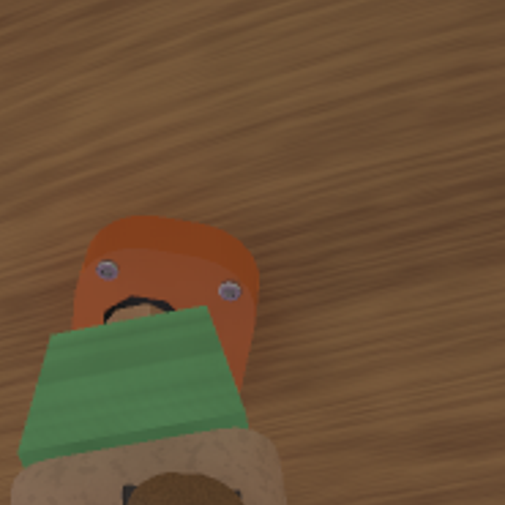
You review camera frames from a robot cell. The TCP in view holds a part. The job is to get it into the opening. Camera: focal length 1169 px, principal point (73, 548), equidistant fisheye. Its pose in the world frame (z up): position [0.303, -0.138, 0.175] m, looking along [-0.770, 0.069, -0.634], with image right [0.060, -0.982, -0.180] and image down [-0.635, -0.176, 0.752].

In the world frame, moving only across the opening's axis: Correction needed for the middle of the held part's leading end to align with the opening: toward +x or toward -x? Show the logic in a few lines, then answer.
Move to the right ≈ 0.5 mm, along [-0.07, -1.00, 0.00]
Move away from the viewer ≈ 14.6 mm, along [-1.00, 0.07, 0.00]
x: 0.5 × -0.07 + 14.6 × -1.0 = -14.6 mm
Answer: -x
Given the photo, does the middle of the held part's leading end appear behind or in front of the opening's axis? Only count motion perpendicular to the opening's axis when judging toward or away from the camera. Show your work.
Tip at (140, 336), opening at (144, 331)
Gap along the axis ≈ 19.3 mm
Pushed straight in, it lands at (156, 267)
Its miss has a component of 64.5 px toward the viewer
Scale that way ≈ 4.42 px/mm
Offset = 64.5 / 4.42 = 14.6 mm
Answer: In front
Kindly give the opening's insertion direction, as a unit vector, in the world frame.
[0.00, 0.00, -1.00]
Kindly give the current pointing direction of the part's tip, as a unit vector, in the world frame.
[-0.01, 0.18, -0.98]
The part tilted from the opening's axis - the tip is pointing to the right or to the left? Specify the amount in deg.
Left, 10°
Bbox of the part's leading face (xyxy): [100, 304, 181, 367]
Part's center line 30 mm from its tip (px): (149, 470)
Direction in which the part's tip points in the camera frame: [0.00, -0.77, 0.64]
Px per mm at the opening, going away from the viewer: 4.2
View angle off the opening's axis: 39°
